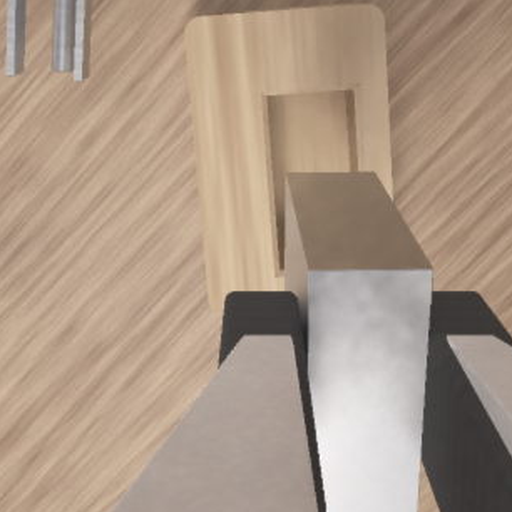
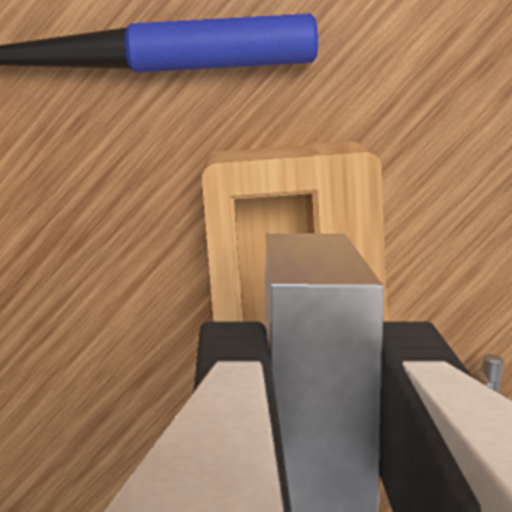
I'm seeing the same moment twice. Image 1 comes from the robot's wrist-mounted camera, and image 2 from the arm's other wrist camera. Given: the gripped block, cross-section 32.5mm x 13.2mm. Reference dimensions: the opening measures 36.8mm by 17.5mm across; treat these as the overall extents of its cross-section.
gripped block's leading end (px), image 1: [327, 273]
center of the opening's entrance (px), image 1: [316, 182]
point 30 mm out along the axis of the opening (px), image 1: [331, 229]
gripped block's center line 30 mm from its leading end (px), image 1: [361, 391]
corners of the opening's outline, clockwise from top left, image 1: [266, 96], [354, 89], [364, 266], [279, 272]
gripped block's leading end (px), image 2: [304, 329]
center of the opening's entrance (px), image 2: [278, 277]
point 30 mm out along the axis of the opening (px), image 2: [290, 332]
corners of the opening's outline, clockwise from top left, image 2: [233, 200], [313, 194], [321, 351], [245, 357]
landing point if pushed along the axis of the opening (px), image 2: [285, 259]
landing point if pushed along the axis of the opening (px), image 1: [309, 202]
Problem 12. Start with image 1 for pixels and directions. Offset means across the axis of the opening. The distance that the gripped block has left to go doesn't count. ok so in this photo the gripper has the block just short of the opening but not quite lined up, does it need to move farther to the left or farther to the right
farther to the right
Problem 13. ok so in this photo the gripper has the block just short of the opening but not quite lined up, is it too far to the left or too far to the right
too far to the left
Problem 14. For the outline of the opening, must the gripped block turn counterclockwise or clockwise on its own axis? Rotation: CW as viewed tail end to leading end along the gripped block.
counterclockwise
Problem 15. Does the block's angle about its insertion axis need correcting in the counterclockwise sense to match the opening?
Yes.
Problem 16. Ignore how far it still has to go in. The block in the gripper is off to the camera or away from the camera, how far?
Away from the camera, 3.6 mm.
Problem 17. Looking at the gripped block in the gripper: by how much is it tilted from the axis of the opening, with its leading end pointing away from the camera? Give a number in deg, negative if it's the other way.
-5
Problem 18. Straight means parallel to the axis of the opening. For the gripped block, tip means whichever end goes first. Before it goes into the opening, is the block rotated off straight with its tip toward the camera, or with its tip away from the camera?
It's rotated with its tip toward the camera.
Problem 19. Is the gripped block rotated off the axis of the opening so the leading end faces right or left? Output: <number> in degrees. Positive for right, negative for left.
-1
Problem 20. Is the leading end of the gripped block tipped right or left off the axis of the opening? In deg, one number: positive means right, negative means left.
-1
